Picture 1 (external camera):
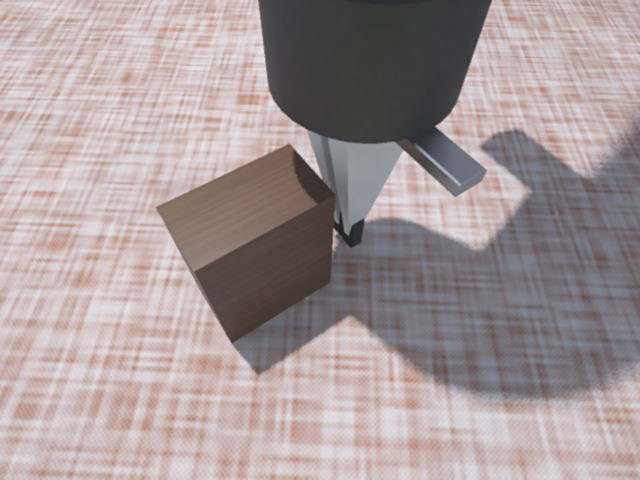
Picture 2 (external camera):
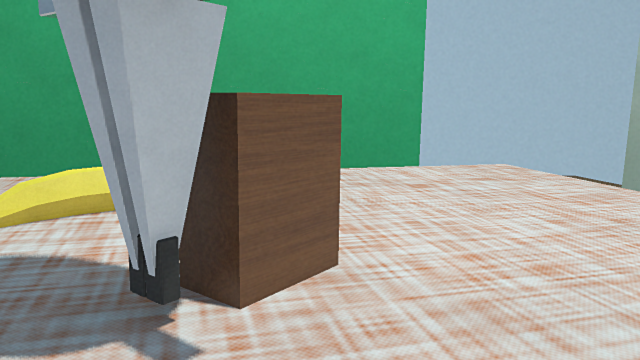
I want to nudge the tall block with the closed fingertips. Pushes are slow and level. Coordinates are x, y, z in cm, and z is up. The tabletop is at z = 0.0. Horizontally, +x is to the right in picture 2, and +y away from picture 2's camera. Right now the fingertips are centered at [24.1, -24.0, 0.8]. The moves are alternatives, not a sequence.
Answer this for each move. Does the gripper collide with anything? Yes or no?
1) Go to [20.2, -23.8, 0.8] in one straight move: No
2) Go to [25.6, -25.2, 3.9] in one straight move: No
